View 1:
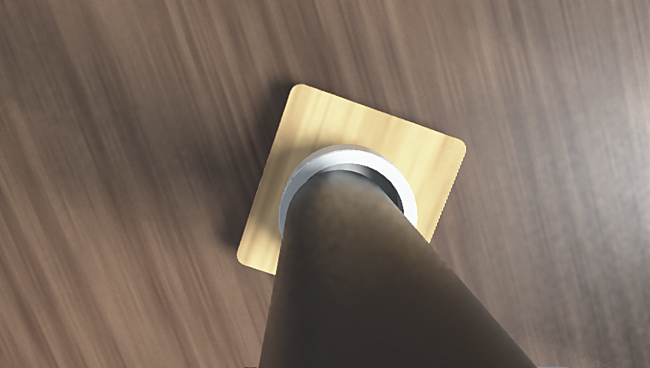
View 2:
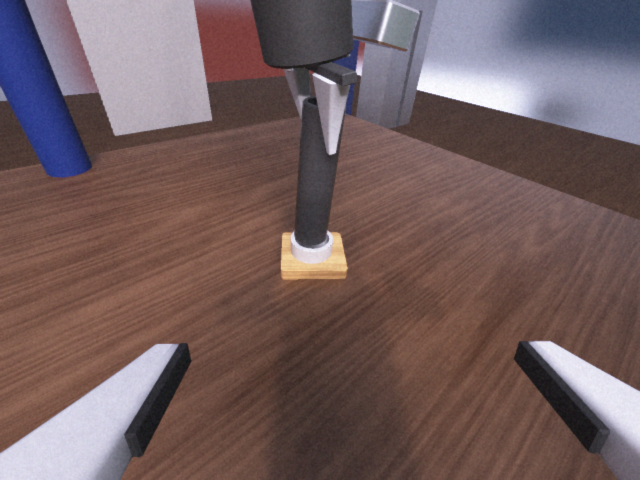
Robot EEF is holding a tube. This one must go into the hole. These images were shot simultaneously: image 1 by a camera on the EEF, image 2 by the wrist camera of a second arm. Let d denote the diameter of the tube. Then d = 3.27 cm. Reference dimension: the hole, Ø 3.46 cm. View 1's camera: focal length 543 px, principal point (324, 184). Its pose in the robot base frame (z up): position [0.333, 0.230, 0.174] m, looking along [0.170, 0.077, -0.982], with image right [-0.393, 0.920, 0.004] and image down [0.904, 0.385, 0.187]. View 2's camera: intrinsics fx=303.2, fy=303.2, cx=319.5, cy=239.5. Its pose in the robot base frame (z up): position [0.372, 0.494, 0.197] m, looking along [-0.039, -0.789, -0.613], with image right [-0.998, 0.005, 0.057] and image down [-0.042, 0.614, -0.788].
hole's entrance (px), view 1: (347, 218)
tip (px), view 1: (339, 223)
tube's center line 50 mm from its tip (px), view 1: (354, 275)
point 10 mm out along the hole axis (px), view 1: (349, 227)
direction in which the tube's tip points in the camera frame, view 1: [-0.03, -0.15, 0.99]
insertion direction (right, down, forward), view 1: [0.00, -0.19, 0.98]
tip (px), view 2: (310, 234)
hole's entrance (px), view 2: (312, 237)
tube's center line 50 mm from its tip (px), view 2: (315, 190)
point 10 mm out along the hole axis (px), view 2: (312, 229)
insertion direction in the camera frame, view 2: [-0.06, 0.79, 0.61]
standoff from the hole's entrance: 0.2 cm
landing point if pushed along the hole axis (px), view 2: (310, 236)
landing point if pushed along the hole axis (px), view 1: (339, 221)
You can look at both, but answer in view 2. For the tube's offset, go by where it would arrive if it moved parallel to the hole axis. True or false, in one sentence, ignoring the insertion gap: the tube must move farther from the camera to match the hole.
False, it must not move farther from the camera.
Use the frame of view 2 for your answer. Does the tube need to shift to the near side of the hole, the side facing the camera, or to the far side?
near
